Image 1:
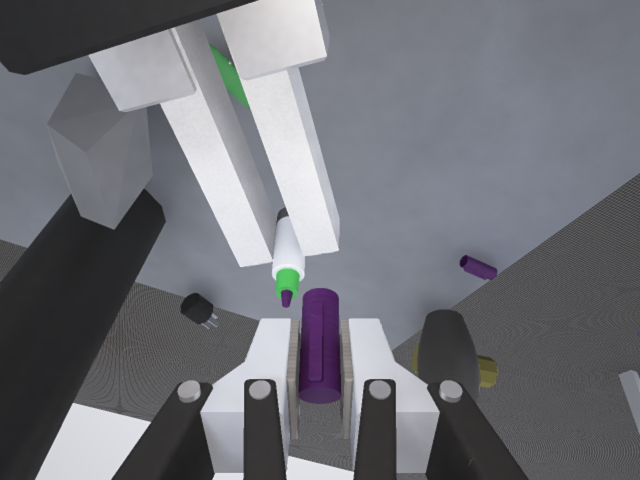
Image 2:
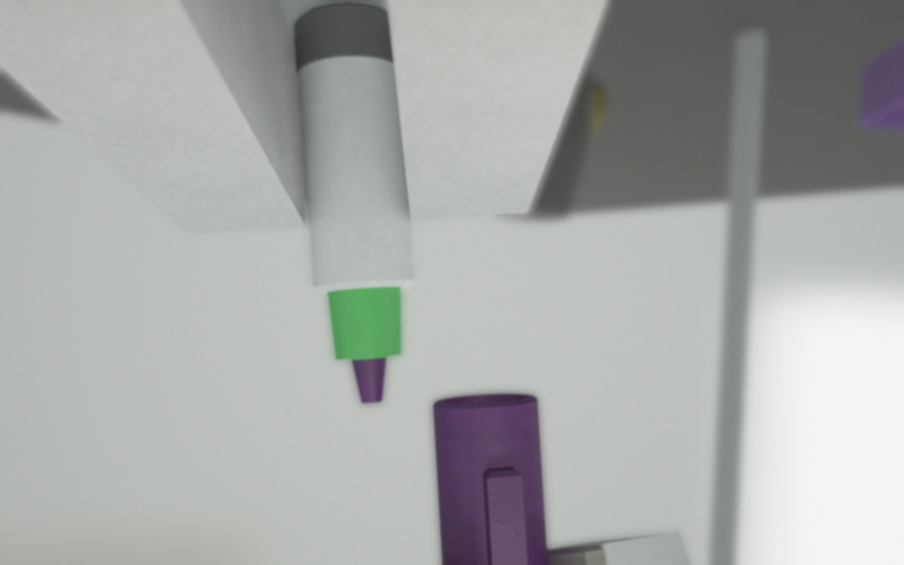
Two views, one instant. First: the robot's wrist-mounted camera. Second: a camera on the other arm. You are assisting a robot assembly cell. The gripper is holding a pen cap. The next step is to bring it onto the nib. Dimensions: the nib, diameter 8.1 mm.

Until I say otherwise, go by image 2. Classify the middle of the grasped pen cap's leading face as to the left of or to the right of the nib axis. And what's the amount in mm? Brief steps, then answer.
Leading end at (484,398), nib at (372,402)
Gap along the axis ≈ 0.3 mm
Pushed straight on, it lands at (484,395)
Its miss has a component of 112.9 px right
Scale that way ≈ 9.4 px/mm
Offset = 112.9 / 9.4 = 12.0 mm
Answer: 12.0 mm right

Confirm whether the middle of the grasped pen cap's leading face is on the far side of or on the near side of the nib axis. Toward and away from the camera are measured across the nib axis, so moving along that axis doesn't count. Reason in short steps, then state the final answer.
Image 2: leading end at (484,398), nib at (372,402)
Image 1: leading end at (320,297), nib at (285,305)
Let g be the gap along the axis, d the offset away from image 2's camera, and s the offset to the right in image 2
s ≈ 12.0 mm
In image 2 it looks 0.5 mm out along the axis: 1.0 g - 0.09 d + 0.01 s = 0.5
In image 1 it looks -3.0 mm out along the axis: 0.83 g + 0.52 d - 0.19 s = -3.0
Solving: g = 0.2 mm, d = -1.7 mm
Answer: near side

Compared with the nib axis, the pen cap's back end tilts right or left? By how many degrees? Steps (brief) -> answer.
Leading end at (484,398)
10 mm back along its center line: (490,493)
If it were straight, that would be at (492,494)
The difference has a component of 1.4 px left
At about 9.5 px/mm, that's 1.4 / 9.5 = 0.1 mm
Its back end leans asin(0.1 / 10) = 1° that way, so its leading end points right
Answer: 1 degree left

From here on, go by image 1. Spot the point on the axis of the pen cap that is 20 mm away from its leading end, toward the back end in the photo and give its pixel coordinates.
(320,357)

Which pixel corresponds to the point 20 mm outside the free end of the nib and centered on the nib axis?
(281,364)

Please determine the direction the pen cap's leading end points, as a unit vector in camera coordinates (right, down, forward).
[0.01, -0.74, 0.67]

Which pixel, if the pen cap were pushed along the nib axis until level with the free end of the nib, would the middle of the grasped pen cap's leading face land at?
(320,297)
